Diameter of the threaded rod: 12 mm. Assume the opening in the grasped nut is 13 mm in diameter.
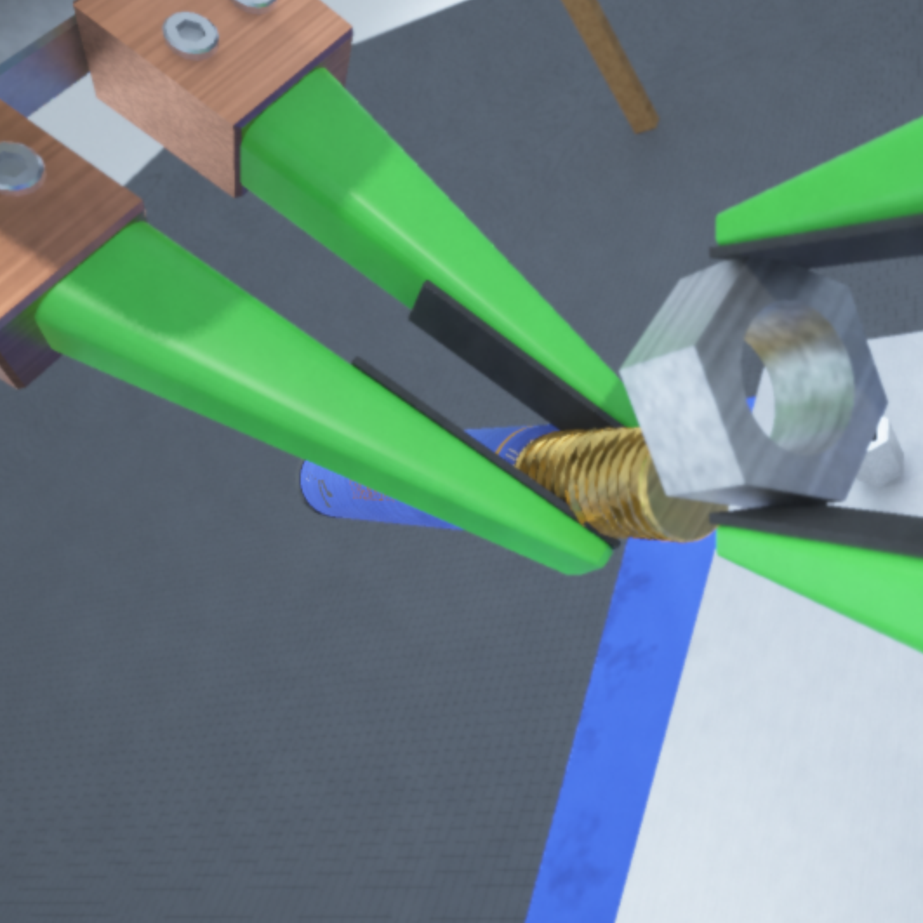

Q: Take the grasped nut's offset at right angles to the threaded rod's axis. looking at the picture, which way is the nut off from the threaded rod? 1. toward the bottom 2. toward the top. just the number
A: 2

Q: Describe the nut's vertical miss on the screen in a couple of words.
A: Too far up

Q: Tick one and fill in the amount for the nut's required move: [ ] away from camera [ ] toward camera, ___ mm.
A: Away from camera, 3.0 mm

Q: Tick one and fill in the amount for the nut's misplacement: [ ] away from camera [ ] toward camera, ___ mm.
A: Toward camera, 3.0 mm

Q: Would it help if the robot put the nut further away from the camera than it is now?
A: Yes

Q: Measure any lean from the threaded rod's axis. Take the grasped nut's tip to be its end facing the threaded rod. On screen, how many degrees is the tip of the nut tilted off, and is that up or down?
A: 6°, down
